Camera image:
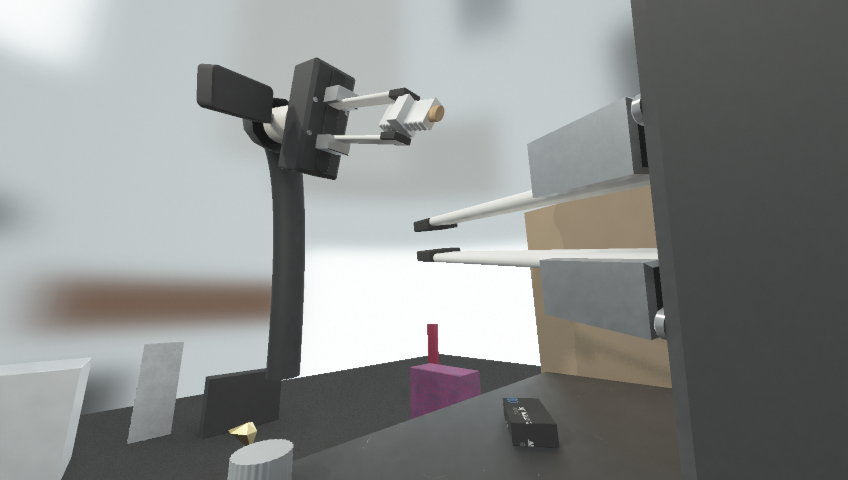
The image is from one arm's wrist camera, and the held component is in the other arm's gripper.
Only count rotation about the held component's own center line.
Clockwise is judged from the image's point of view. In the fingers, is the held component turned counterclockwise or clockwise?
clockwise
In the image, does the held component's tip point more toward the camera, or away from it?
toward
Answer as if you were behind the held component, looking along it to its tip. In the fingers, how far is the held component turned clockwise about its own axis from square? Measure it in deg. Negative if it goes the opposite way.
-20
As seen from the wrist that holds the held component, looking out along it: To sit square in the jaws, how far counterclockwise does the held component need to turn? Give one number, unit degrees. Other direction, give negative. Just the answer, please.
-20
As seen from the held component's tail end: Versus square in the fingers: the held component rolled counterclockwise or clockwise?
counterclockwise
